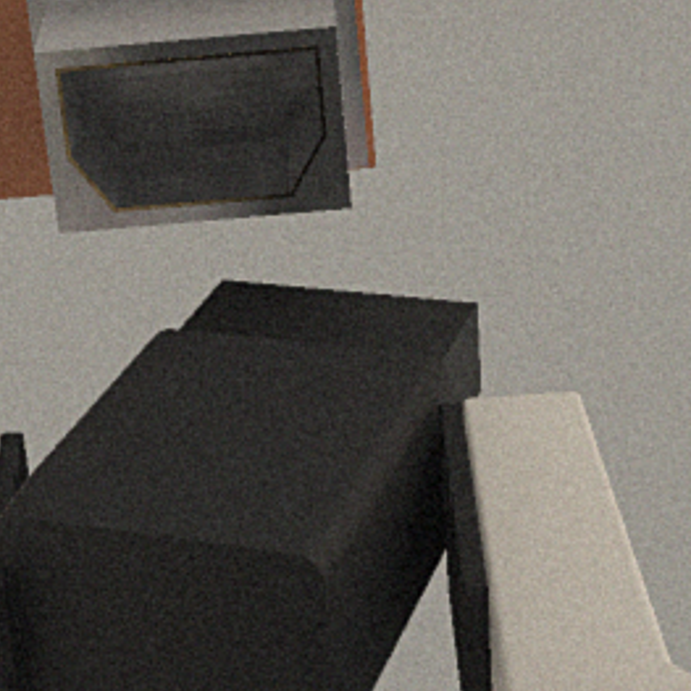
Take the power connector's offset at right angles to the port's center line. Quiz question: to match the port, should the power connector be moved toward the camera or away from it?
Toward it

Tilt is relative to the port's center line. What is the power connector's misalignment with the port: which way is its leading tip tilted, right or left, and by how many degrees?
Right, 20 degrees

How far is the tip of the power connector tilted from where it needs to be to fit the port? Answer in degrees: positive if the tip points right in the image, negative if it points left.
+20°

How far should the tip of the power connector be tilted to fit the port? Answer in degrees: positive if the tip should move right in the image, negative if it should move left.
-20°

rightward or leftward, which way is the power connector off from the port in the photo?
rightward
